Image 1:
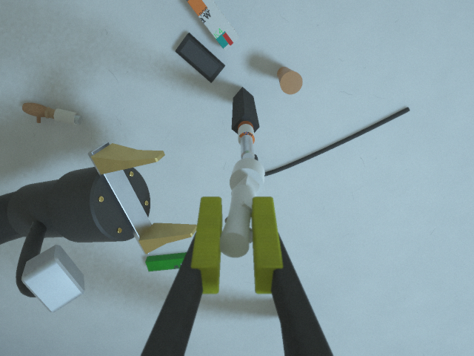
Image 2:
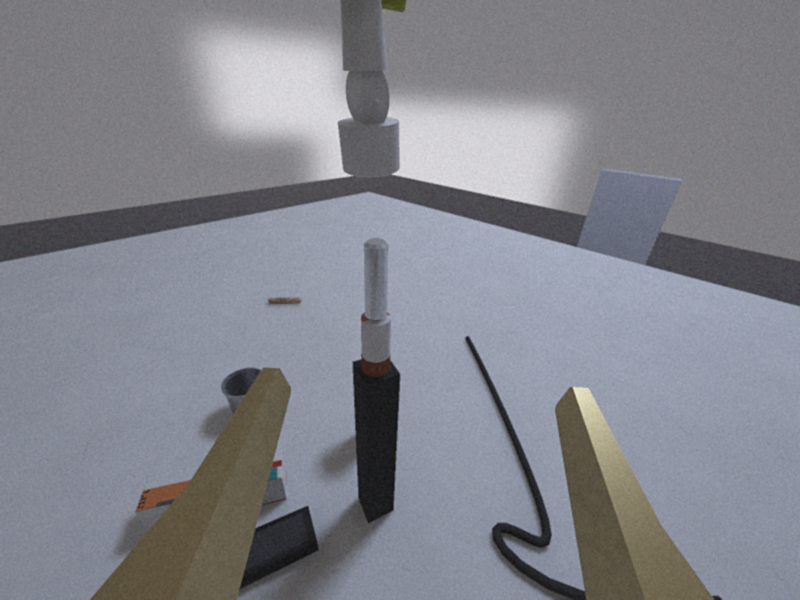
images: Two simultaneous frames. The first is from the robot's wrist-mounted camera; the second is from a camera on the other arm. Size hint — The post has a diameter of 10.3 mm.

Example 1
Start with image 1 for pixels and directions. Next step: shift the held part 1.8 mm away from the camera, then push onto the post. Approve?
Not yet. Swing the held part's tail end 7° right, pivoting on its leading end. Then make that move, and push it straight on.
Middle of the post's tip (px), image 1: x=247, y=157
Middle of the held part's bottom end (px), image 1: x=248, y=172
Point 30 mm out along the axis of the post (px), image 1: x=249, y=176
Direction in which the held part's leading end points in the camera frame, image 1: [0.13, -0.46, 0.88]
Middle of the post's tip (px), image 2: x=376, y=241
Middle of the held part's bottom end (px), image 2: x=371, y=168
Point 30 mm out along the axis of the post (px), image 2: x=376, y=164
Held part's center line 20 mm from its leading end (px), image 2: x=367, y=107
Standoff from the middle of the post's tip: 28.2 mm
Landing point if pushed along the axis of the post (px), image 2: x=371, y=240
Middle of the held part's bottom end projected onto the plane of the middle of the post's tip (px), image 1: x=247, y=155
